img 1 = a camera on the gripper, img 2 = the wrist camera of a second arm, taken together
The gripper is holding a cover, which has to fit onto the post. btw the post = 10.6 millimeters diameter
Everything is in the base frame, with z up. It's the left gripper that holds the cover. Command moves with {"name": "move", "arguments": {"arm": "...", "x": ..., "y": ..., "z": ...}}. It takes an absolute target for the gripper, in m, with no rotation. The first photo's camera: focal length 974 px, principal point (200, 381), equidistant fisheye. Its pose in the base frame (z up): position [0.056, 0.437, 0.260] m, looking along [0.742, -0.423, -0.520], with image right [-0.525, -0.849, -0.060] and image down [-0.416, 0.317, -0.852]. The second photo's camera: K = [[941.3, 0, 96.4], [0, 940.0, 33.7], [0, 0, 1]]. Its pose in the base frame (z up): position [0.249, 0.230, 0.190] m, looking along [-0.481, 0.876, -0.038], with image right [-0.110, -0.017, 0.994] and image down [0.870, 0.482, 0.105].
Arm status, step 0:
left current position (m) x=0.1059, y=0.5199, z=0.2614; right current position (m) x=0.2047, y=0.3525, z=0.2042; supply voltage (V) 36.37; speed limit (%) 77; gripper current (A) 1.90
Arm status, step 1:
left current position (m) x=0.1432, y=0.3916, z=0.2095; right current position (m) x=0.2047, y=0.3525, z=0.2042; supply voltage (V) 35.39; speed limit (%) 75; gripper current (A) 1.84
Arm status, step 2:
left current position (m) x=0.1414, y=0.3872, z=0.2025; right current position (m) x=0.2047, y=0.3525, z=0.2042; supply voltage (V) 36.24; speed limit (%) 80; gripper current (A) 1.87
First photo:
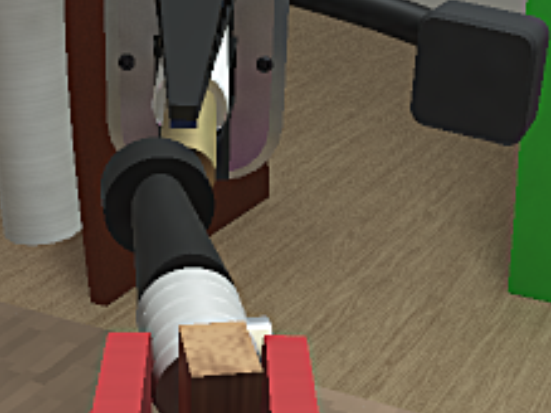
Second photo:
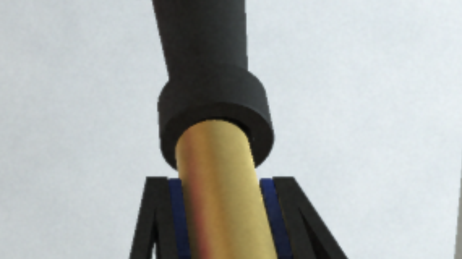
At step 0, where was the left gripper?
x=0.1059, y=0.5199, z=0.2614
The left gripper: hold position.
{"name": "move", "arguments": {"arm": "left", "x": 0.1414, "y": 0.3872, "z": 0.2025}}
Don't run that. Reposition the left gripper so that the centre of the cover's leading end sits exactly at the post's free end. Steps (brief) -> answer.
Now at x=0.1414, y=0.3872, z=0.2025
Move by x=0.0052, y=-0.0092, z=-0.0016
x: 0.1414 + 0.0052 = 0.1466
y: 0.3872 - 0.0092 = 0.3780
z: 0.2025 - 0.0016 = 0.2009
=> {"name": "move", "arguments": {"arm": "left", "x": 0.1466, "y": 0.3780, "z": 0.2009}}
